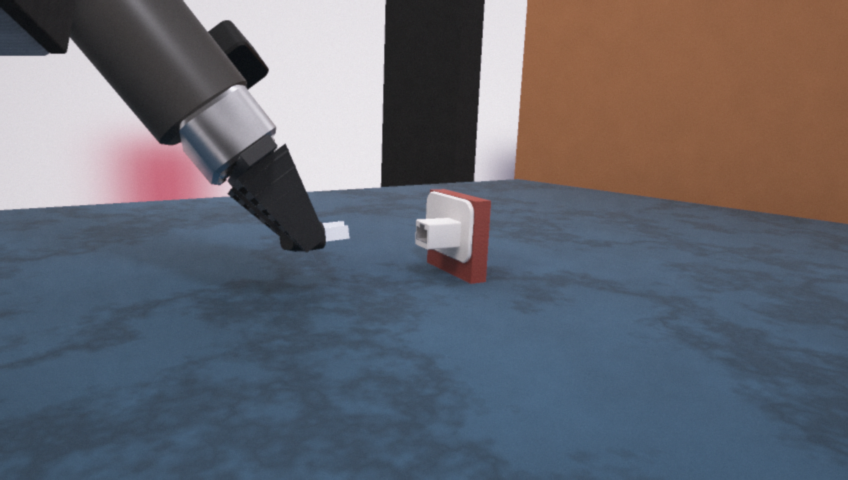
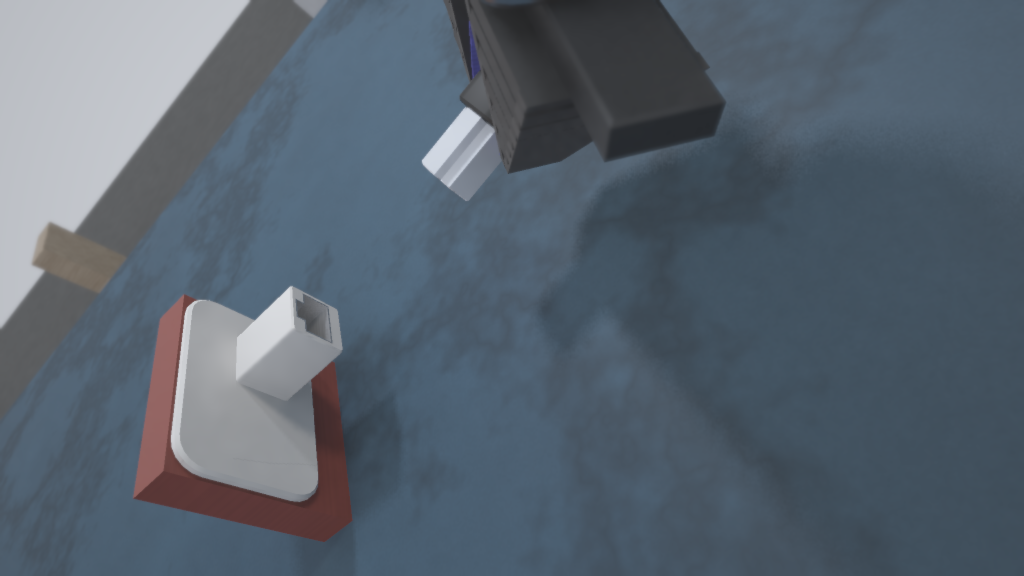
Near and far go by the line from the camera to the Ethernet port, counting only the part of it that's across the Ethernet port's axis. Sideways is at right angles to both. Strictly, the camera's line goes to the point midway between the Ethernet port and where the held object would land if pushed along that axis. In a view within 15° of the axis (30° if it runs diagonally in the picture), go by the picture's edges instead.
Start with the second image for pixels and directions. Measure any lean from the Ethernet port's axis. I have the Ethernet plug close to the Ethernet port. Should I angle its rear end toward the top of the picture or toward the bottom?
Bottom

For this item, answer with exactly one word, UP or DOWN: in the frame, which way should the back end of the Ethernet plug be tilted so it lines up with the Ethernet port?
DOWN

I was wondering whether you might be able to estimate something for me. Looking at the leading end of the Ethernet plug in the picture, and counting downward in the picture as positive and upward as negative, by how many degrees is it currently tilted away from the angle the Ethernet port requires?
+8°

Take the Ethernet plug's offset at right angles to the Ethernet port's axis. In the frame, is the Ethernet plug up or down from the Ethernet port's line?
It's up from the line in the frame.

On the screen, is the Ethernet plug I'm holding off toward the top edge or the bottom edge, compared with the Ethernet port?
top

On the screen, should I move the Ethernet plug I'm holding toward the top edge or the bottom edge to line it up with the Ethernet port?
bottom

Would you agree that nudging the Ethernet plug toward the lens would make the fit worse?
Yes

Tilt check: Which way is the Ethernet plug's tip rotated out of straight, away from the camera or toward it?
The tip is rotated 12° toward the camera.

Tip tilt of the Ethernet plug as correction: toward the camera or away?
As correction, the tip should be tilted 12° away from the camera.

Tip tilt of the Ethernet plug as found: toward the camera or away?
As found, the tip is tilted 12° toward the camera.
